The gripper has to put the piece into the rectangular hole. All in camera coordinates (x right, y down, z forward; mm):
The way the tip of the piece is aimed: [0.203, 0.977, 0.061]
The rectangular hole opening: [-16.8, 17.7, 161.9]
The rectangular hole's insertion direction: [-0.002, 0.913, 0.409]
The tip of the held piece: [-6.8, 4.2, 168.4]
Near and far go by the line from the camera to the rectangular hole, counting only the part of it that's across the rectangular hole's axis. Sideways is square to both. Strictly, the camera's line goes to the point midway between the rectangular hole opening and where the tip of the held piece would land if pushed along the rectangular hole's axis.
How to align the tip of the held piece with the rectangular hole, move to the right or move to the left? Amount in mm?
Left, 11 mm
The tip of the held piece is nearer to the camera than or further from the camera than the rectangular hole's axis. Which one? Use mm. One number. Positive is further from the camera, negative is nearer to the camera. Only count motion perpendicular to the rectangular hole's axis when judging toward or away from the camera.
11
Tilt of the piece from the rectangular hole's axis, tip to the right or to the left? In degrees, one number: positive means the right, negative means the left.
10
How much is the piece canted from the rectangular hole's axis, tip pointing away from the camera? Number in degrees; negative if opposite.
-21
